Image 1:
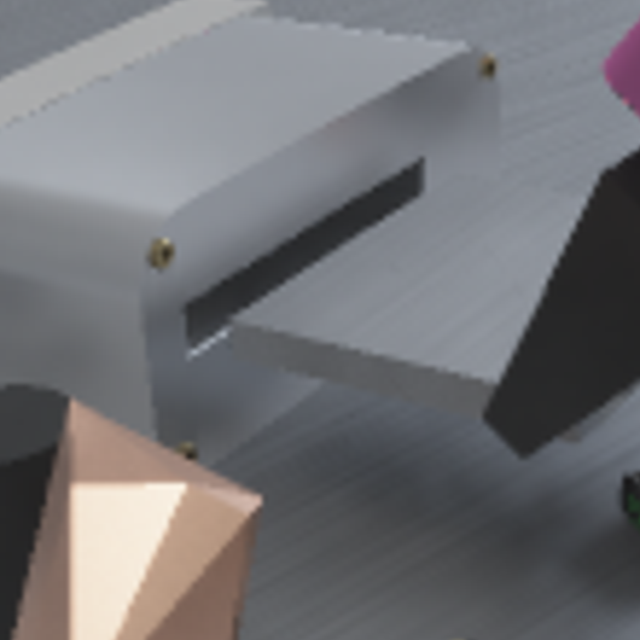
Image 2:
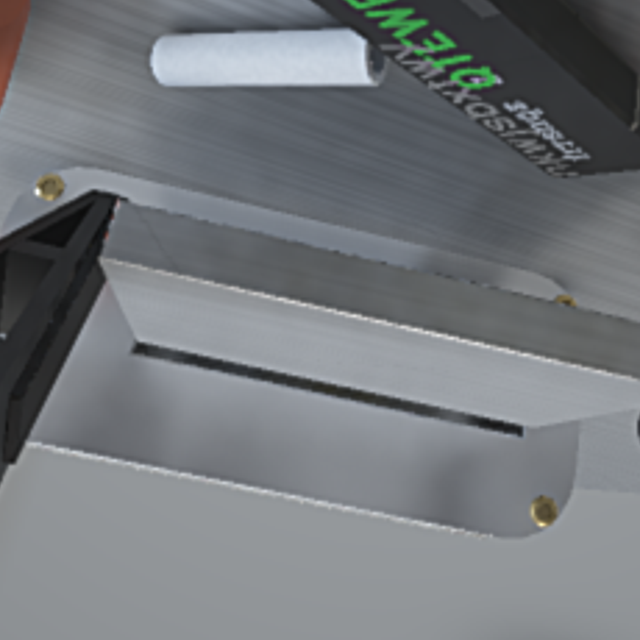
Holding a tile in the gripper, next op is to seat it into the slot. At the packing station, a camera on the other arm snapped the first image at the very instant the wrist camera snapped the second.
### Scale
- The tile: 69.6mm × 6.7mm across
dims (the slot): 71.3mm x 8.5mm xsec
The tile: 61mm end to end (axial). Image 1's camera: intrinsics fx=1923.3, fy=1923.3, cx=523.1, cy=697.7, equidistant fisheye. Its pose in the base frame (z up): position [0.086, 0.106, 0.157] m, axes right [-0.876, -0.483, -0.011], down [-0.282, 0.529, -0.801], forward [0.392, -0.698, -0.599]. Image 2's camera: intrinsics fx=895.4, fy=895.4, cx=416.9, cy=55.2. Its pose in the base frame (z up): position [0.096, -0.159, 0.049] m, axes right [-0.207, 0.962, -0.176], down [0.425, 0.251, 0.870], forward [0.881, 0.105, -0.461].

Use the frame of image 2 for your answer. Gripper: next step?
It's lined up and straight, so push it straight in.
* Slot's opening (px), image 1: [315, 248]
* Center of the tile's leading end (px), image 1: [352, 257]
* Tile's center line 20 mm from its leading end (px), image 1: [454, 279]
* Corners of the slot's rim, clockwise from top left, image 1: [185, 306], [423, 158], [425, 201], [190, 354]
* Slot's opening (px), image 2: [337, 371]
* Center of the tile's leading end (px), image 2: [344, 365]
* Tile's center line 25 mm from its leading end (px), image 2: [366, 344]
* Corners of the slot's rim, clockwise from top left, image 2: [148, 303], [528, 388], [523, 437], [132, 352]
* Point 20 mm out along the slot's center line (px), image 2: [353, 356]
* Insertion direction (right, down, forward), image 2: [-0.21, 0.43, 0.88]
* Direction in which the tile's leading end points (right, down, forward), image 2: [-0.21, 0.43, 0.88]
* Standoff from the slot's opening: 7.6 mm
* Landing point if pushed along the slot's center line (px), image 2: [338, 370]
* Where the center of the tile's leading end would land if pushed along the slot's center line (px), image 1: [315, 250]
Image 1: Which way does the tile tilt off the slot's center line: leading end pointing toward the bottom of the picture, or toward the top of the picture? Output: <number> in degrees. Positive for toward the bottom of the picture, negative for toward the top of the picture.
0.0
